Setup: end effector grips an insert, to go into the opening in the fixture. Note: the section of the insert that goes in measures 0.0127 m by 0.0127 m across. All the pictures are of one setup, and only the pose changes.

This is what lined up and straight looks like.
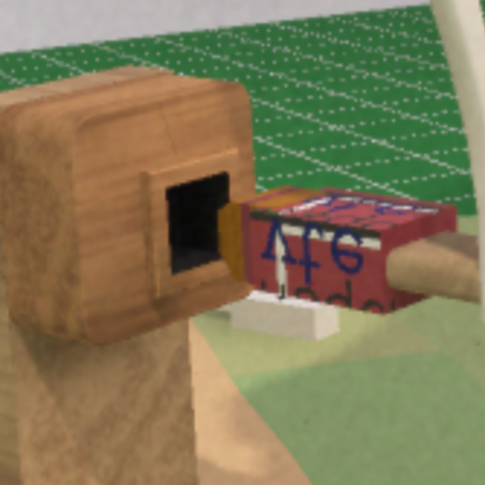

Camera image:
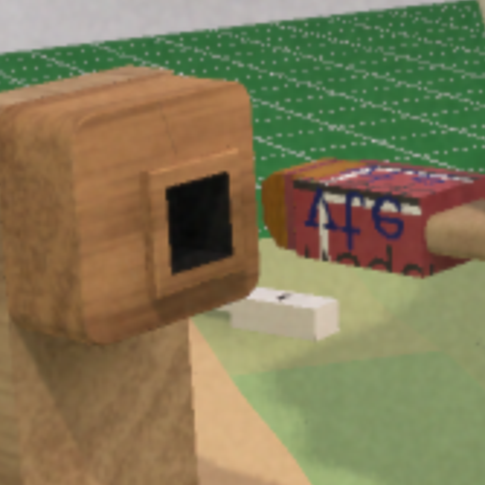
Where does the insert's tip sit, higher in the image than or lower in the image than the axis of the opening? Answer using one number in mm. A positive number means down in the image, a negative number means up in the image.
-5.9
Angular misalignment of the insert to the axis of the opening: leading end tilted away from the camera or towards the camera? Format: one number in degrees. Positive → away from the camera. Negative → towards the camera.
0
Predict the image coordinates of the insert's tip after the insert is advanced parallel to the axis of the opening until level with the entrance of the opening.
(266, 196)
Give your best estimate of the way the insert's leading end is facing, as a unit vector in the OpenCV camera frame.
[-0.74, -0.07, 0.67]

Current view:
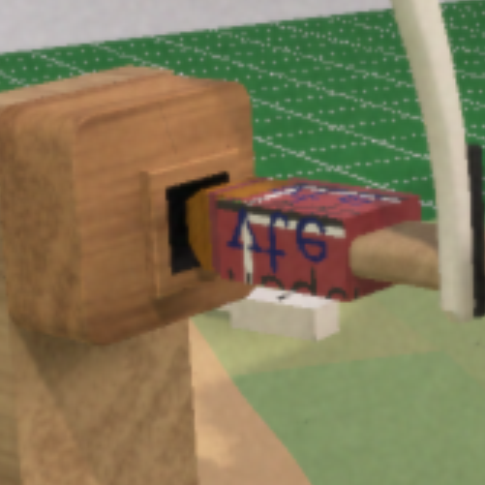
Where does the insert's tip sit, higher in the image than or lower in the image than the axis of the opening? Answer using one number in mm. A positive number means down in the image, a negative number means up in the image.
-0.8
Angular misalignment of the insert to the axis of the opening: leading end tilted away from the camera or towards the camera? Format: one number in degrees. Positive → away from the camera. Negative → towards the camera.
0
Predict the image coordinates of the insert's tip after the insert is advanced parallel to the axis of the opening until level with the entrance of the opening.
(201, 217)
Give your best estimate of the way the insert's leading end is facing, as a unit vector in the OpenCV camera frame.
[-0.74, -0.07, 0.67]

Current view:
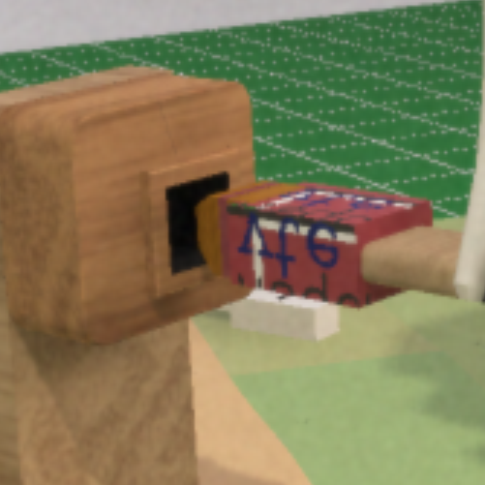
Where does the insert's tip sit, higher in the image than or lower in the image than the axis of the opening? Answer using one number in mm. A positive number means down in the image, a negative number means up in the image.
-0.3
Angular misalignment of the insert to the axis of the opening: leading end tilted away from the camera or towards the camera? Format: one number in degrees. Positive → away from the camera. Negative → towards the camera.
0
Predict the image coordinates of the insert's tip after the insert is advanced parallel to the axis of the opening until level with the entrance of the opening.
(200, 220)
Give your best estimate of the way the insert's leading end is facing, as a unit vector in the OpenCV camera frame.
[-0.74, -0.07, 0.67]

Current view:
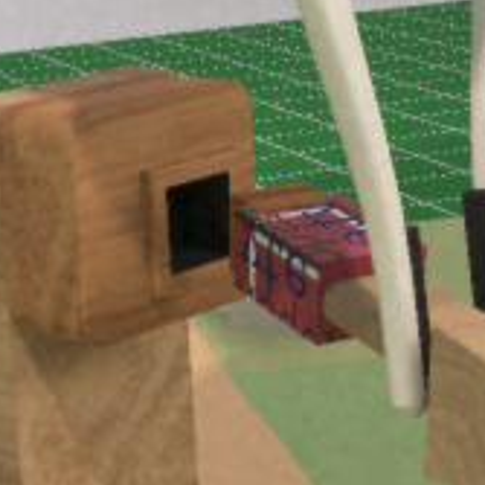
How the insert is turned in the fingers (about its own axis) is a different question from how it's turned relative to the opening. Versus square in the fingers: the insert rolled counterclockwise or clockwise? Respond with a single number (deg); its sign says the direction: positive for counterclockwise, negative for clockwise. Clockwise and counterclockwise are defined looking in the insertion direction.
4
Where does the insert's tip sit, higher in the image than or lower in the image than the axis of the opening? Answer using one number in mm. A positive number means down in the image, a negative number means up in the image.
-2.6
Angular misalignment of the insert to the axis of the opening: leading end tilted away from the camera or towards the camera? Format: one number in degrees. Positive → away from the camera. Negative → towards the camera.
16
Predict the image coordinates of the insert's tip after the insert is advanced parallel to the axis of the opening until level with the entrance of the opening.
(206, 207)
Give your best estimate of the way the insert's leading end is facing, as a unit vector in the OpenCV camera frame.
[-0.48, -0.25, 0.84]

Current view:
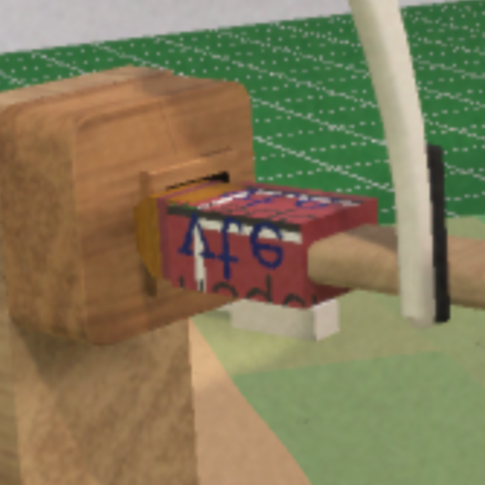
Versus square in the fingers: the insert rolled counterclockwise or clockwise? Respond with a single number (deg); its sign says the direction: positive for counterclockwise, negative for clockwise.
0
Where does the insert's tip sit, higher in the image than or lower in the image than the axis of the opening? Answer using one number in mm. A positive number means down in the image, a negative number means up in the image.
1.5
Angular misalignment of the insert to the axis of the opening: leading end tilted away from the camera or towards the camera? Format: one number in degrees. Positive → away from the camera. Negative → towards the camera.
-3
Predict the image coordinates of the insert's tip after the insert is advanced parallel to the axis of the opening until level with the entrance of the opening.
(143, 222)
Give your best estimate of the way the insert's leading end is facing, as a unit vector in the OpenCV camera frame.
[-0.77, -0.06, 0.63]
